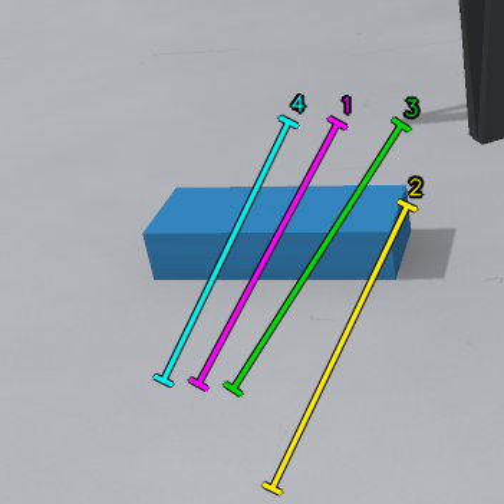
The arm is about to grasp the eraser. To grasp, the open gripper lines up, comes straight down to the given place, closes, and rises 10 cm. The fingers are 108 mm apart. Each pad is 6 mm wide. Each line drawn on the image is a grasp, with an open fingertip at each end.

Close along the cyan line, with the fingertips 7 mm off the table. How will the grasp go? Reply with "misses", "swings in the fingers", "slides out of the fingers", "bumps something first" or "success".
success
